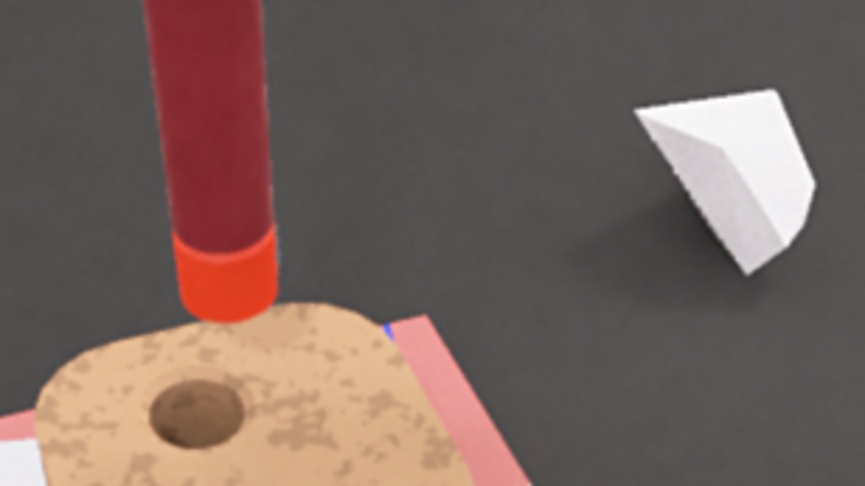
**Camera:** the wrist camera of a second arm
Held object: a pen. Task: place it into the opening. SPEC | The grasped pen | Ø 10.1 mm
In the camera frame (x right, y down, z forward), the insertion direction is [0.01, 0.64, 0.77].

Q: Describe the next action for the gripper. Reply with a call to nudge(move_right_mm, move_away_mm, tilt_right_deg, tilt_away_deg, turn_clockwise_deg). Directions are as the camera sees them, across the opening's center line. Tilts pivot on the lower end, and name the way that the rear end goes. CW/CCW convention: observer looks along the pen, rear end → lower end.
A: nudge(-4.3, 0.4, 2, 1, 0)
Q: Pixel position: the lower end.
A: [229, 297]
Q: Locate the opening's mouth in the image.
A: [196, 406]
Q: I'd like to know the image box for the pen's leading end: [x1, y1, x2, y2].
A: [191, 271, 268, 324]
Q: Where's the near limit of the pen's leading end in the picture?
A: [231, 323]
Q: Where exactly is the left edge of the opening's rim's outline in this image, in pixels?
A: [147, 409]
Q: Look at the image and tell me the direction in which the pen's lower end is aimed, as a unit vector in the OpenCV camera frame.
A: [0.05, 0.63, 0.78]
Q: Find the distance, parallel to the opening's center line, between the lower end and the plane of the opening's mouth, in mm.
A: 17 mm
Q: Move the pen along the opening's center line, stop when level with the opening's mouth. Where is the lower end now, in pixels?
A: [233, 407]
